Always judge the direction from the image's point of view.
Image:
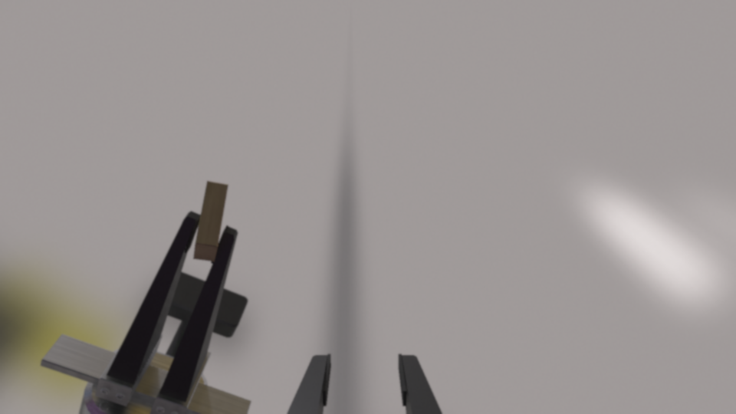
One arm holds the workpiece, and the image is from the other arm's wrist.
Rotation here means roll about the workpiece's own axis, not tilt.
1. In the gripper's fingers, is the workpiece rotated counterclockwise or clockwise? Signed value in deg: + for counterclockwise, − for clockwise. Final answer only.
15

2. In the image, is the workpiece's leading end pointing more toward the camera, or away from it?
toward
